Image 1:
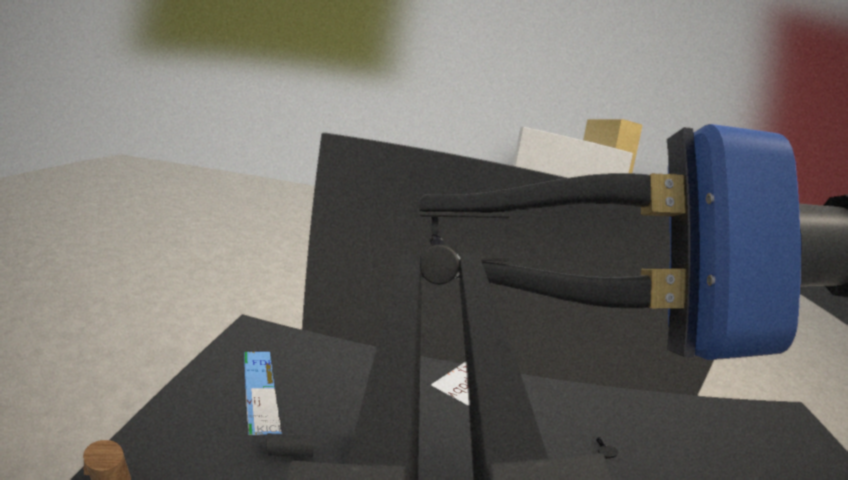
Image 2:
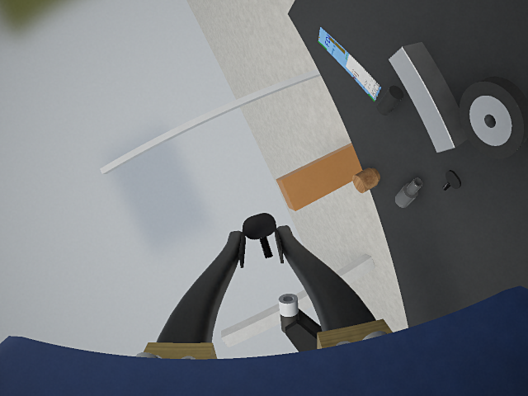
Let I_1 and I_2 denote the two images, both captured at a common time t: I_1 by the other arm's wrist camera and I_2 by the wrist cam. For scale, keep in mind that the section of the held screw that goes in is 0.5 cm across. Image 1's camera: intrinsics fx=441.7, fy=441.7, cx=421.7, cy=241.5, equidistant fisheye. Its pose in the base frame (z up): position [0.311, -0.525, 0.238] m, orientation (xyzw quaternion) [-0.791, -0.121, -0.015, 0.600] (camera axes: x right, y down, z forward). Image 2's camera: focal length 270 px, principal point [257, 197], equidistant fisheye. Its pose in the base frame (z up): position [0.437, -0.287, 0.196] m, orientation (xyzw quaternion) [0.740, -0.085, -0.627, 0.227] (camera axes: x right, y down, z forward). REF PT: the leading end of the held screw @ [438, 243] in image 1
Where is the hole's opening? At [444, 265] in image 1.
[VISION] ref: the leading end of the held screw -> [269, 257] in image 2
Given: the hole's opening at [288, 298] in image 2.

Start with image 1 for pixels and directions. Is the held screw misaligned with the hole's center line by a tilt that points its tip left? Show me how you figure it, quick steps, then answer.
Tip at [438, 243]
20 mm back along its center line: [433, 237]
If it were straight, that would be at [441, 245]
The difference has a component of 8.0 px left
At about 2.23 px/mm, that's 8.0 / 2.23 = 3.6 mm
Its back end leans asin(3.6 / 20) = 10° that way, so its tip points right
Final answer: no

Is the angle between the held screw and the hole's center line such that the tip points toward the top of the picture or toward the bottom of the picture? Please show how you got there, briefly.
Tip at [438, 243]
20 mm back along its center line: [433, 237]
If it were straight, that would be at [441, 245]
The difference has a component of 8.6 px toward the top of the picture
At about 2.23 px/mm, that's 8.6 / 2.23 = 3.9 mm
Its back end leans asin(3.9 / 20) = 11° that way, so its tip points toward the bottom of the picture
Final answer: down

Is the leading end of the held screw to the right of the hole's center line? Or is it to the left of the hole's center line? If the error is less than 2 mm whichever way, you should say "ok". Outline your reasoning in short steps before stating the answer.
Tip at [438, 243], hole at [444, 265]
Gap along the axis ≈ 26.9 mm
Pushed straight in, it lands at [432, 239]
Its miss has a component of 12.2 px left
Scale that way ≈ 2.93 px/mm
Offset = 12.2 / 2.93 = 4.2 mm
Final answer: left

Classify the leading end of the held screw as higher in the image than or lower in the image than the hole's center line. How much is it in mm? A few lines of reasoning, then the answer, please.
Tip at [438, 243], hole at [444, 265]
Gap along the axis ≈ 26.9 mm
Pushed straight in, it lands at [432, 239]
Its miss has a component of 25.7 px toward the top of the picture
Scale that way ≈ 2.93 px/mm
Offset = 25.7 / 2.93 = 8.8 mm
Final answer: higher, 8.8 mm
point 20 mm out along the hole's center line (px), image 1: [447, 265]
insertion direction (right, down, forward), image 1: [-0.11, -0.06, -0.99]
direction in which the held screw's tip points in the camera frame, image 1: [0.07, 0.14, -0.99]
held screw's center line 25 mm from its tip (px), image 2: [256, 215]
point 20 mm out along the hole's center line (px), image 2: [285, 269]
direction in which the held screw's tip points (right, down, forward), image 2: [0.30, 0.96, -0.01]
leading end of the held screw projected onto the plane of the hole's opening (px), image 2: [273, 296]
